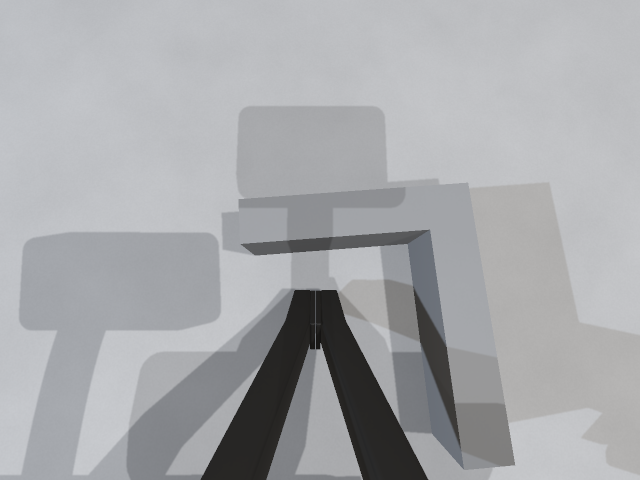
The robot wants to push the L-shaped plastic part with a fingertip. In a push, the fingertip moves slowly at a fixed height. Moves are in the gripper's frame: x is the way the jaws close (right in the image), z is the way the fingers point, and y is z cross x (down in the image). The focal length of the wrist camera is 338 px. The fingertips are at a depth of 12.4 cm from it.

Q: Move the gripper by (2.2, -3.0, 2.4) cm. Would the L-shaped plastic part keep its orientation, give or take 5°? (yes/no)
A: no
